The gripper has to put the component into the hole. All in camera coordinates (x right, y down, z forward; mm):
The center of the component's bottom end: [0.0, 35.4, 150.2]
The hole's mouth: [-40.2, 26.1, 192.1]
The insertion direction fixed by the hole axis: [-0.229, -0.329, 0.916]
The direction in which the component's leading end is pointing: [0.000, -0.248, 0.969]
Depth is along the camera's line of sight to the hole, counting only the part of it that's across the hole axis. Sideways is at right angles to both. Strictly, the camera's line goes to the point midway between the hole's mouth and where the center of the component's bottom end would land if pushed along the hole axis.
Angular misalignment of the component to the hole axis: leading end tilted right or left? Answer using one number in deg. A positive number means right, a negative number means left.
12
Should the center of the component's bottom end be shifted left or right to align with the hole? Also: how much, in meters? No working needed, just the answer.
0.0299 m left
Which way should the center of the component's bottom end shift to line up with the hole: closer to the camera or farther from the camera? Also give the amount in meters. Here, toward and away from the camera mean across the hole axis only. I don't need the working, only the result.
0.0005 m farther
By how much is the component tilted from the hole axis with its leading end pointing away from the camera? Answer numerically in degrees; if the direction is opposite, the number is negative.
8
